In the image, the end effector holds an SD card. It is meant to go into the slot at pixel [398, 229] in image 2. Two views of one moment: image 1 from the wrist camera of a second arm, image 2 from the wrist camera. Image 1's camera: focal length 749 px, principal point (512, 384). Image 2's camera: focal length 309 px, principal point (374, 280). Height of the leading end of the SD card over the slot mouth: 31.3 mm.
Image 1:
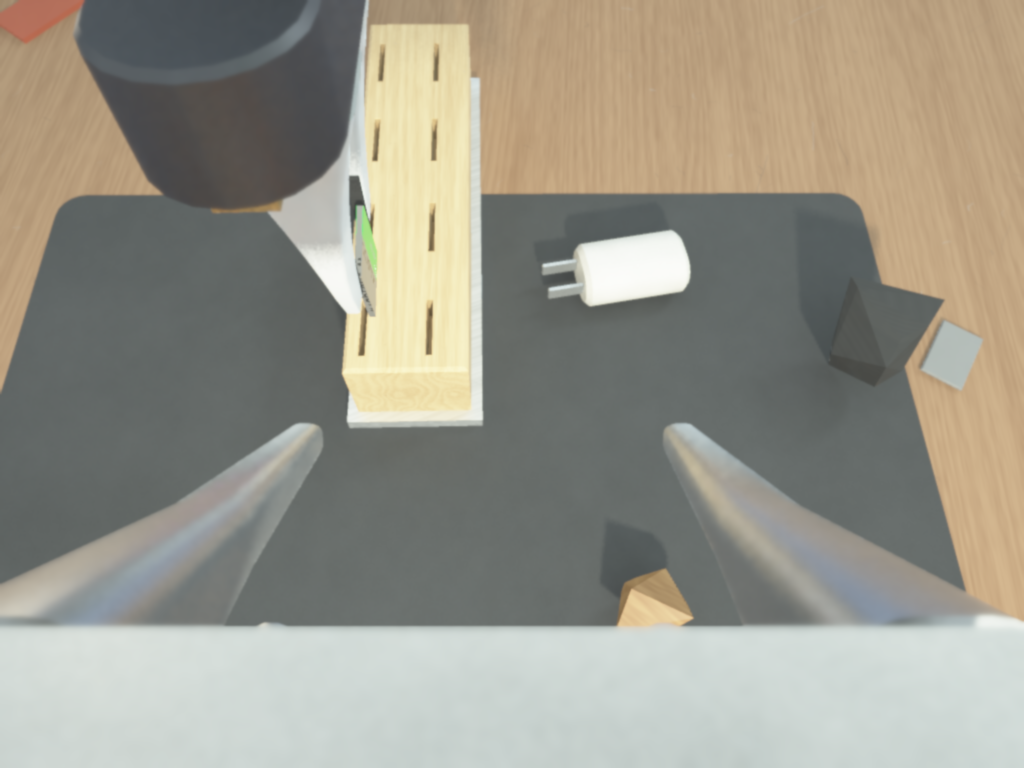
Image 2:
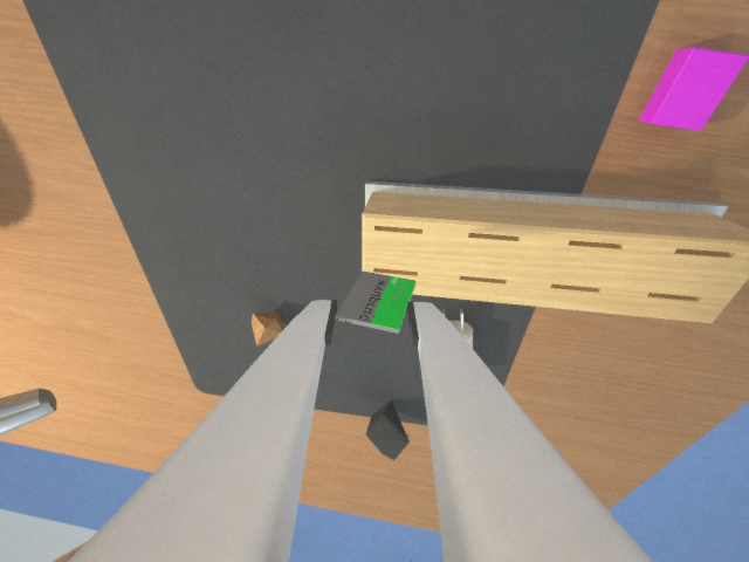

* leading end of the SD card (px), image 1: (373, 284)
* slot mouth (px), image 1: (363, 327)
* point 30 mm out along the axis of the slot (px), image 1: (348, 283)
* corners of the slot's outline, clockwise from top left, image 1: (361, 300), (368, 300), (364, 355), (357, 355)
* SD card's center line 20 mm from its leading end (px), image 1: (364, 258)
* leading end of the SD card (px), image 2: (389, 277)
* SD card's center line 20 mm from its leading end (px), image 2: (375, 304)
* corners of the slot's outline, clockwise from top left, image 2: (374, 225), (423, 229), (422, 234), (374, 230)
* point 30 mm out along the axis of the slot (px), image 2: (393, 258)
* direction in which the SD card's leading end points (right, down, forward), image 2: [0.29, -0.53, 0.79]
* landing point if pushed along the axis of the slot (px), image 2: (394, 245)
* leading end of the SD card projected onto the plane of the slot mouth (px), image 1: (386, 330)

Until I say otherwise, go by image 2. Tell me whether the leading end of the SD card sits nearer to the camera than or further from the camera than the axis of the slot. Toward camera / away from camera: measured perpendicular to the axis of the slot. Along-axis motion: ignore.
further

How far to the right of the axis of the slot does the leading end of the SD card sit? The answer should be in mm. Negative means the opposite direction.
0

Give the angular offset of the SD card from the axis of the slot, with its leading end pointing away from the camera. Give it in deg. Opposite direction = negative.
-2

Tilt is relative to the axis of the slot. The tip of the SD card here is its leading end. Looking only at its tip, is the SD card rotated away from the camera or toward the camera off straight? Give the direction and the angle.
Toward the camera, 2°
